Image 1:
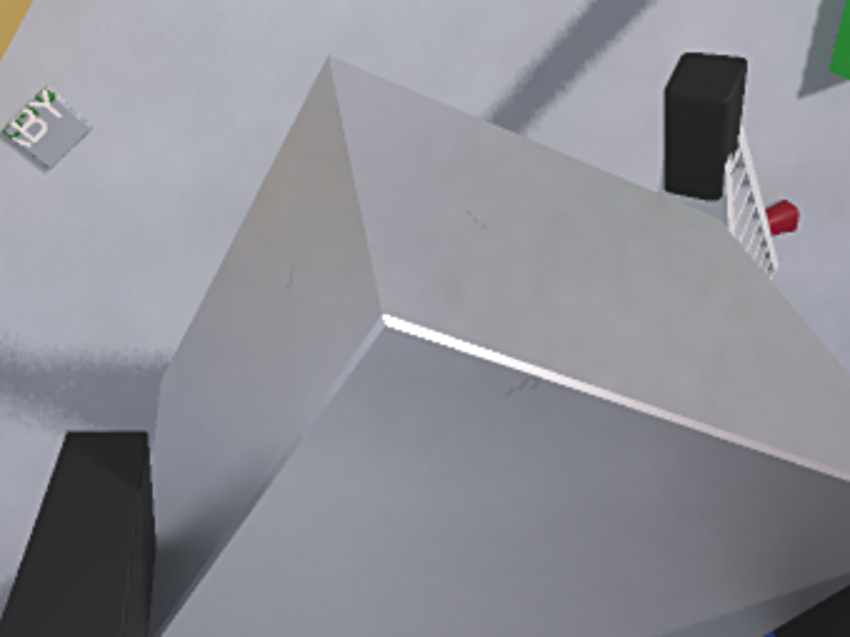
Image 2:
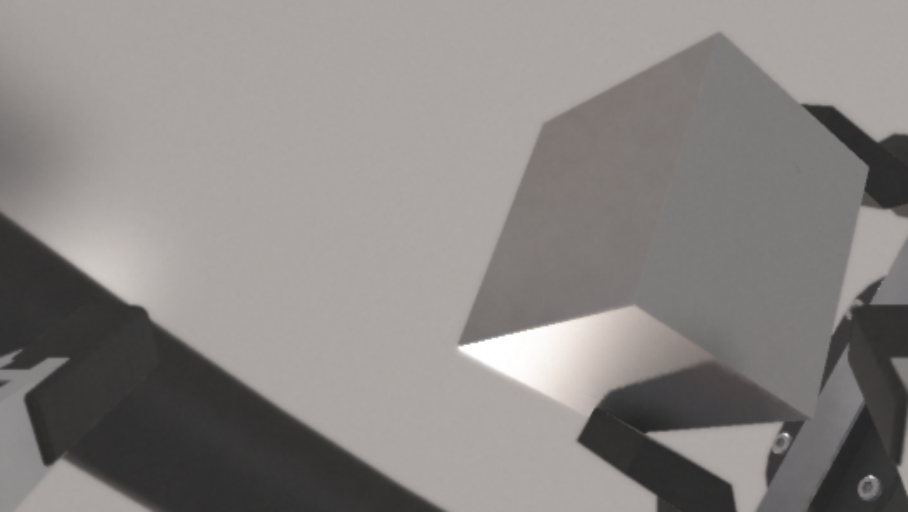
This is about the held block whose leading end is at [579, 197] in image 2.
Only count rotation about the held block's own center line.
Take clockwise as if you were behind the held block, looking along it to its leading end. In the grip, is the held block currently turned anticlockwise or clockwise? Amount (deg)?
clockwise, 22°

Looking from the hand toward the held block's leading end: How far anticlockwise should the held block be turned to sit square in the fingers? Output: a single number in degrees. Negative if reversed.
22
